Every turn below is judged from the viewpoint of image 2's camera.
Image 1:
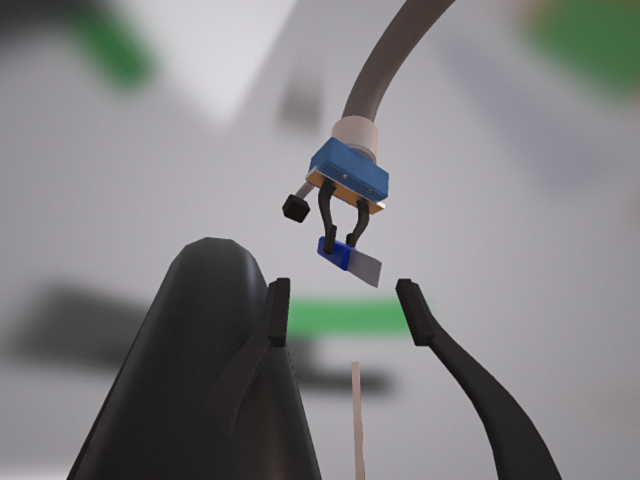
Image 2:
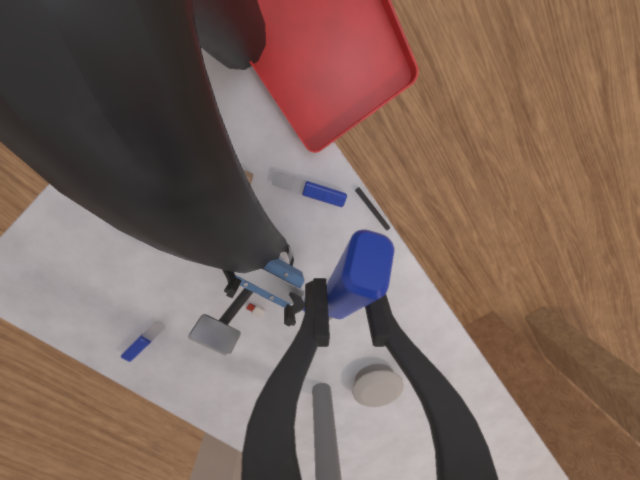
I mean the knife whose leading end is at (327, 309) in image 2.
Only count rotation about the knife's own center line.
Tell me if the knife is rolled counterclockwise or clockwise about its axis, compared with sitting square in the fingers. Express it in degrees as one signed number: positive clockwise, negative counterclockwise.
16
